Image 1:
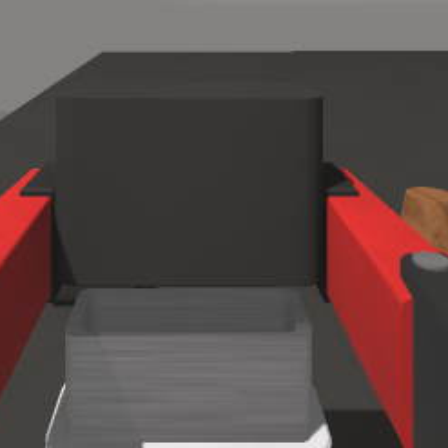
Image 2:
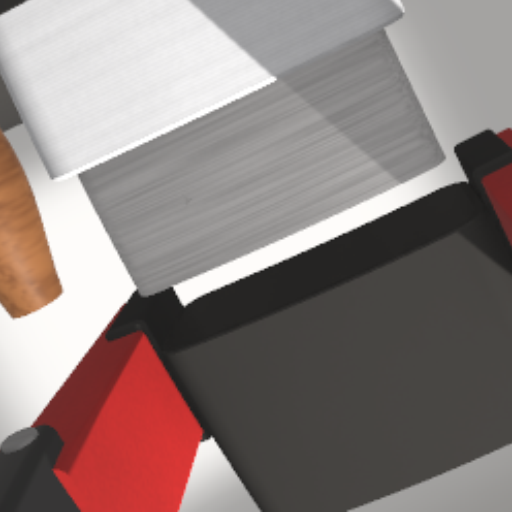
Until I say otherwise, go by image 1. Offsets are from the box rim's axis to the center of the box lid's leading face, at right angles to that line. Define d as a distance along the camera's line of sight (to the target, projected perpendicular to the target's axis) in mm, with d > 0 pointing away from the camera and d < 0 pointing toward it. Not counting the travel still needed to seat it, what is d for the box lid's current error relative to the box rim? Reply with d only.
2.3
